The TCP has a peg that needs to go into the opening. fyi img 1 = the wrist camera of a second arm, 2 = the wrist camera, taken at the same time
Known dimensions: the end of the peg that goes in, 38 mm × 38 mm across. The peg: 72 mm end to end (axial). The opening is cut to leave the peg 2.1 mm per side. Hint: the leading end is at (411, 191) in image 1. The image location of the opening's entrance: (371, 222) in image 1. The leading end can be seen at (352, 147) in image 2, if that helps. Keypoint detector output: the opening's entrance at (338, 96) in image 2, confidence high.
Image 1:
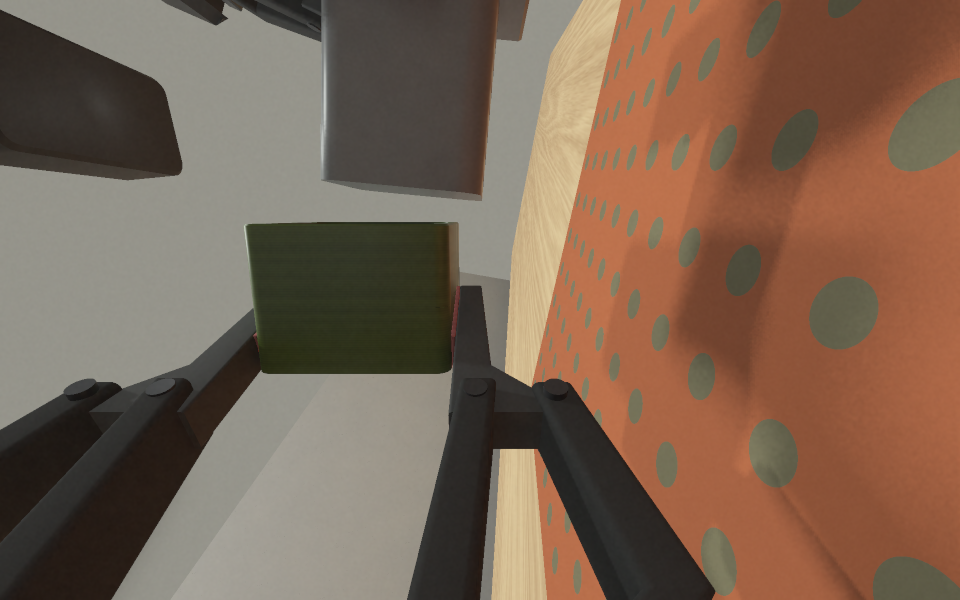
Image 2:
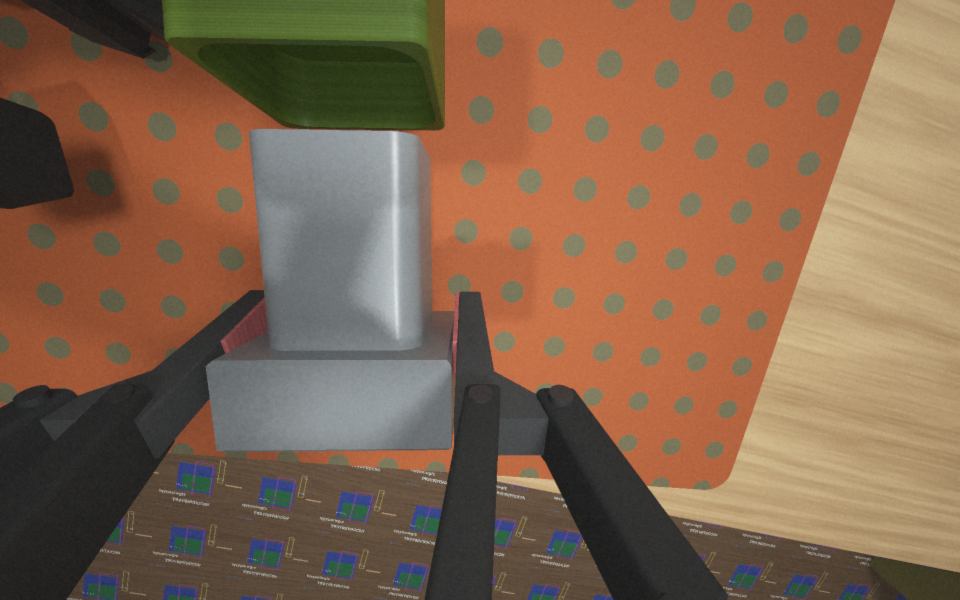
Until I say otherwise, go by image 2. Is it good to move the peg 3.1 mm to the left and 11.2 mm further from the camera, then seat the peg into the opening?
No. That move goes the wrong way. Tilt the peg's back end 5 degrees nearer to the camera, pivoting on its leading end. Shift the peg 3.1 mm to the left and 11.2 mm nearer to the camera. Then push it straight in.
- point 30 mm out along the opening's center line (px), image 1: (364, 105)
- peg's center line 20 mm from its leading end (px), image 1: (416, 112)
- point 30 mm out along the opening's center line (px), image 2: (341, 227)
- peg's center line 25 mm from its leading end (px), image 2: (357, 243)
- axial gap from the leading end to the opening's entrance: 8.2 mm
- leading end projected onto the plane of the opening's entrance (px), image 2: (352, 115)
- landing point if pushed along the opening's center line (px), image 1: (413, 222)
